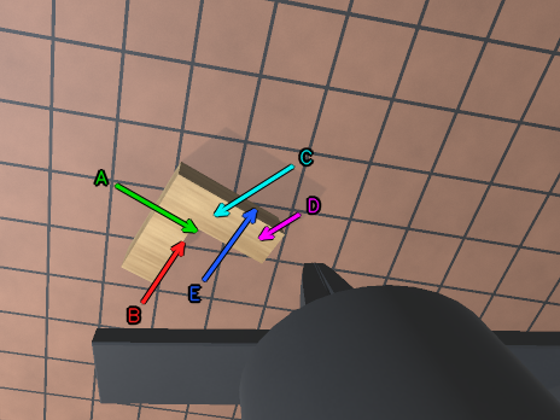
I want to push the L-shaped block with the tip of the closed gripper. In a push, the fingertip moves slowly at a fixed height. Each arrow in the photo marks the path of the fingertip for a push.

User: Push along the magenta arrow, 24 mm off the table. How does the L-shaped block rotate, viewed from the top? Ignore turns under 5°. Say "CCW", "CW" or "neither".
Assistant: CW
